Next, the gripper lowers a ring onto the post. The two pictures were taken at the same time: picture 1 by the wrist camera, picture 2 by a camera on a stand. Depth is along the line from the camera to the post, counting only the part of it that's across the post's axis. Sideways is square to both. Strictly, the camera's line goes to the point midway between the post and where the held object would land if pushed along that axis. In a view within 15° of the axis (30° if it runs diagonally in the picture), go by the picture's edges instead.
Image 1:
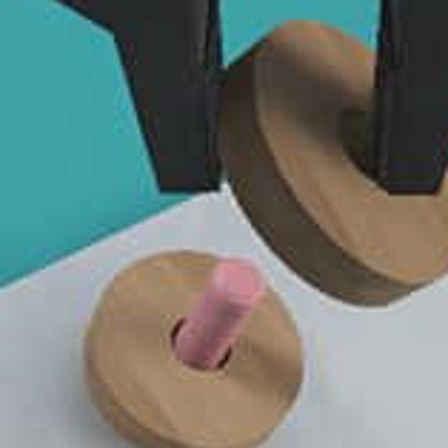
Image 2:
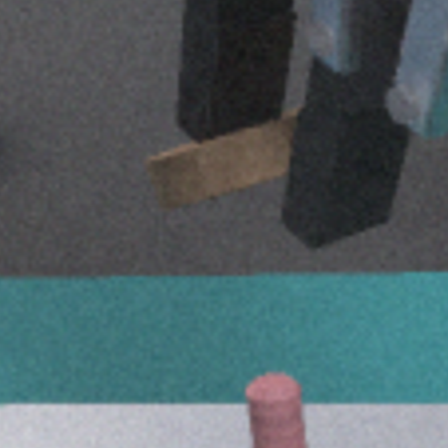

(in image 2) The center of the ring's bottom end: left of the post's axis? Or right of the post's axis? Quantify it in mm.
right, 3 mm
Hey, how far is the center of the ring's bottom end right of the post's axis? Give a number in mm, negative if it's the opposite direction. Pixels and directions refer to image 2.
3
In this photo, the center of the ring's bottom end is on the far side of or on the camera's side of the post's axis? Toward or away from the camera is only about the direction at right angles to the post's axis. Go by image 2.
far side
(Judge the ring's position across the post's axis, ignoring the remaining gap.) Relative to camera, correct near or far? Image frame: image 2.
Near
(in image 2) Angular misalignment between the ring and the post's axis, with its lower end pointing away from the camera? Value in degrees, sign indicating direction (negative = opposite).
-18
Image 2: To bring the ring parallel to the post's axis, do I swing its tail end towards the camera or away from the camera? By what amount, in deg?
towards, 18 degrees
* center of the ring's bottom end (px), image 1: (323, 174)
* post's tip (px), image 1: (242, 277)
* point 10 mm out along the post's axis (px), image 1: (268, 236)
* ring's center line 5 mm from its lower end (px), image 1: (355, 153)
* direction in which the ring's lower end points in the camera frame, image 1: [-0.66, 0.47, 0.59]
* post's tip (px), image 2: (272, 382)
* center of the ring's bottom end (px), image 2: (273, 173)
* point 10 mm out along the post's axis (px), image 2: (264, 311)
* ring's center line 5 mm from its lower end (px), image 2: (261, 136)
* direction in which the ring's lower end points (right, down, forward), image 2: [0.30, 0.94, -0.17]
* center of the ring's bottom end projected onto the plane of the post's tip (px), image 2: (295, 373)
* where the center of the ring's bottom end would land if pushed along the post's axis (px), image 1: (240, 302)
